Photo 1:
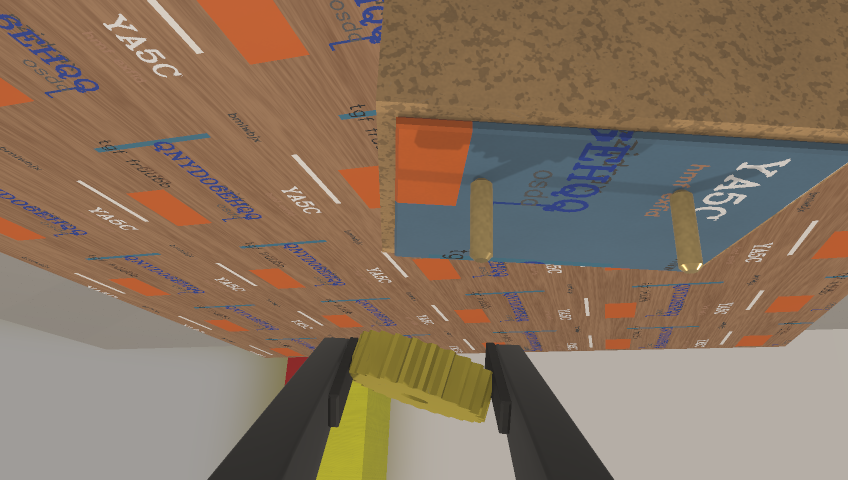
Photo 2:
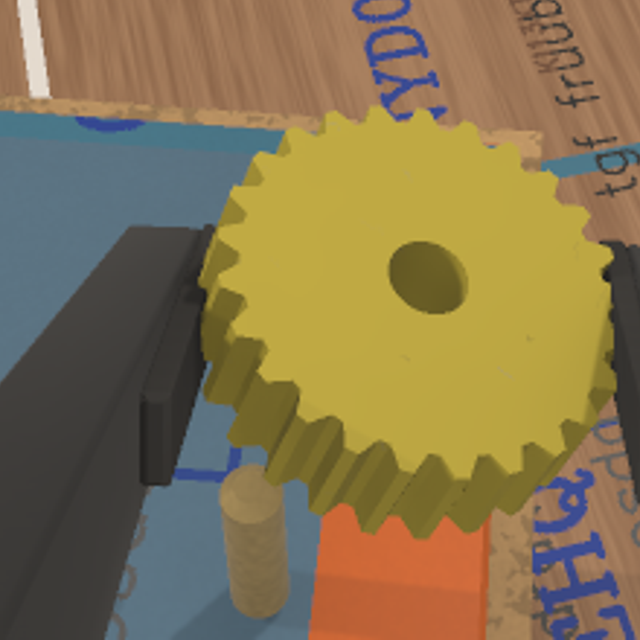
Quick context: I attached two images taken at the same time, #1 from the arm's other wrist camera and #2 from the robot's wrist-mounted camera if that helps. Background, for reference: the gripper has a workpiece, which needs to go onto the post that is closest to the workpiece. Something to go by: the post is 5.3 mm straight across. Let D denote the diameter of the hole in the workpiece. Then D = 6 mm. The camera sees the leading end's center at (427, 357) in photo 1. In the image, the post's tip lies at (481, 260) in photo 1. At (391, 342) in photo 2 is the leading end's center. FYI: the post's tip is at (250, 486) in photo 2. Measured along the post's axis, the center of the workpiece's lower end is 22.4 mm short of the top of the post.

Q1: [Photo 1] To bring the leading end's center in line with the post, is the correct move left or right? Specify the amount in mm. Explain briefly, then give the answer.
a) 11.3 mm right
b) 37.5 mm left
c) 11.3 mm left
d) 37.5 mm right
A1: Leading end at (427, 357), post at (481, 260)
Gap along the axis ≈ 22.4 mm
Pushed straight on, it lands at (431, 258)
Its miss has a component of 50.1 px left
Scale that way ≈ 4.43 px/mm
Offset = 50.1 / 4.43 = 11.3 mm
So: a
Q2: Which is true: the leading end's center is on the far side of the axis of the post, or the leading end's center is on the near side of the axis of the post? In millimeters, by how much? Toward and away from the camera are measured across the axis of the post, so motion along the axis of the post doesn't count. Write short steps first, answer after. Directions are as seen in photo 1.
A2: Photo 1: leading end at (427, 357), post at (481, 260)
Photo 2: leading end at (391, 342), post at (250, 486)
Let g be the gap along the axis, d the offset away from photo 1's camera, and s the offset to the right in photo 1
s ≈ -11.3 mm
In photo 1 it looks 20.6 mm out along the axis: 0.94 g + 0.35 d + 0.02 s = 20.6
In photo 2 it looks 8.8 mm out along the axis: 0.47 g + 0.88 d + 0.11 s = 8.8
Solving: g = 22.4 mm, d = -0.5 mm
So: Near side, 0.5 mm
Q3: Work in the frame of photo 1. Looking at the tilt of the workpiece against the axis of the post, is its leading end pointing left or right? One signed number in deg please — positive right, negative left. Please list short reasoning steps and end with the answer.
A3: Leading end at (427, 357)
10 mm back along its center line: (412, 403)
If it were straight, that would be at (426, 406)
The difference has a component of 13.5 px left
At about 4.86 px/mm, that's 13.5 / 4.86 = 2.8 mm
Its rear end leans asin(2.8 / 10) = 16° that way, so its leading end points right
So: 16
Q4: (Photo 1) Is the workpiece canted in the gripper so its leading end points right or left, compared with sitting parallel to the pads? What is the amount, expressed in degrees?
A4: Right, 16°
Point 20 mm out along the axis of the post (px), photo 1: (481, 348)
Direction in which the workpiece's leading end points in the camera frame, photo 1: [0.31, -0.88, 0.36]
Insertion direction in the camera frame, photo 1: [0.04, -0.93, 0.38]
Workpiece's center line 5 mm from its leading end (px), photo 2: (412, 306)
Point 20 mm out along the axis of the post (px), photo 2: (238, 356)
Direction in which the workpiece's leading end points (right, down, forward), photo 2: [-0.30, 0.67, 0.68]
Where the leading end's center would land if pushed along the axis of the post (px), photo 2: (387, 490)
